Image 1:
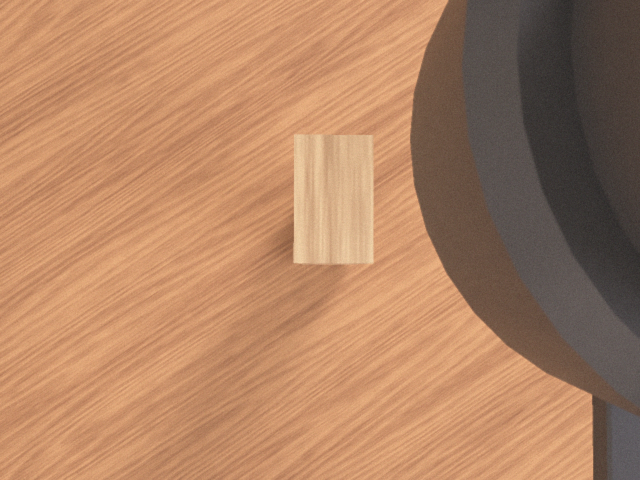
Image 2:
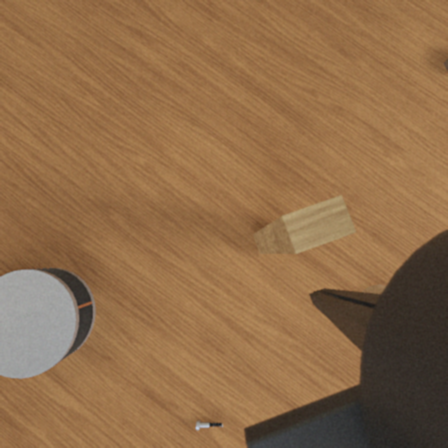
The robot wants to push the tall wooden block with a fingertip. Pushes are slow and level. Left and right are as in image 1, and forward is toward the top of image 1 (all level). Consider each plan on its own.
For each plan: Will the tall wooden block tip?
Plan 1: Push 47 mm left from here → Yes.
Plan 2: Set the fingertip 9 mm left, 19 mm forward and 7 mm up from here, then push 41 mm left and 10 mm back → Yes.
